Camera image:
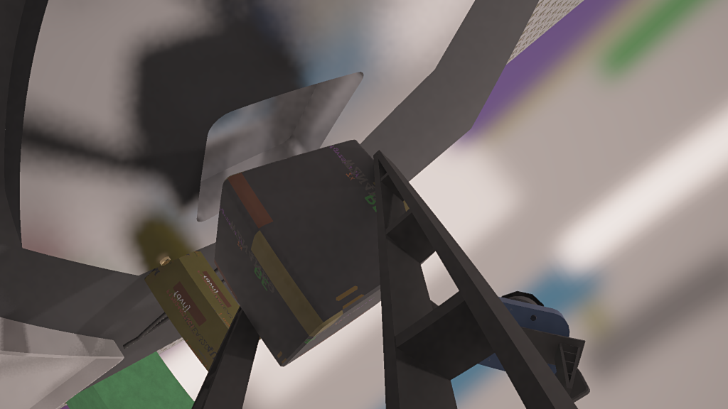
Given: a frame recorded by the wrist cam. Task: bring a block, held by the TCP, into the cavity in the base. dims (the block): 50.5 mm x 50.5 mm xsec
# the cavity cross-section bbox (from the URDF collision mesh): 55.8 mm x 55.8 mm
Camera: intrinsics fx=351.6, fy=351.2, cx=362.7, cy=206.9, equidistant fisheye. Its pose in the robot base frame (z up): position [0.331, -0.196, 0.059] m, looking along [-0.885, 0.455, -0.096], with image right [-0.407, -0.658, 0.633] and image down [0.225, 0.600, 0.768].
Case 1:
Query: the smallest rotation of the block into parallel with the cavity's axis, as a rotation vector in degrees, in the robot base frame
[-5, -10, 0]
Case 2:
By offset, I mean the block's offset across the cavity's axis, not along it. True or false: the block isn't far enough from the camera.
False
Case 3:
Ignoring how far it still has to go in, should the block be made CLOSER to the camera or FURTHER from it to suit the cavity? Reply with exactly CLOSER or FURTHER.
CLOSER
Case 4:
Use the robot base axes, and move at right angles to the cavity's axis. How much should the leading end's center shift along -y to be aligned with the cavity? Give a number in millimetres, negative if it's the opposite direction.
+16
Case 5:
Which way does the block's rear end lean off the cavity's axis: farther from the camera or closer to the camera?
closer
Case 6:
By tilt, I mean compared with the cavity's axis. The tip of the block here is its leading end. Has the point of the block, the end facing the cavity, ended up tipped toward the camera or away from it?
Away from it
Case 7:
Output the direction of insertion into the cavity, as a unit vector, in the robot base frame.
[0.00, 0.00, -1.00]
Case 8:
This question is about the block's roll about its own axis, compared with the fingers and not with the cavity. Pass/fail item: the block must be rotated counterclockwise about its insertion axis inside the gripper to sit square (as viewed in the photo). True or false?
False
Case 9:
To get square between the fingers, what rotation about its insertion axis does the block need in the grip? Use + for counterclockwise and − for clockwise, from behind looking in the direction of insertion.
-30°
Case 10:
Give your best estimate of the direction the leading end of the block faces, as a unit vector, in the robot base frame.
[-0.17, 0.08, -0.98]
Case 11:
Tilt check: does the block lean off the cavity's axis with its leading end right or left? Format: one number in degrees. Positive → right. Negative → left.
+2
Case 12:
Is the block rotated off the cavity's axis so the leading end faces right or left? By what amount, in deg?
2° right
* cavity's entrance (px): (275, 149)
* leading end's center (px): (280, 202)
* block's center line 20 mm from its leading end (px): (311, 247)
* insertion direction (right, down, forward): [-0.63, -0.77, 0.10]
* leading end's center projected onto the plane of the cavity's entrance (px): (261, 178)
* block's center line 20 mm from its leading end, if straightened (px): (315, 247)
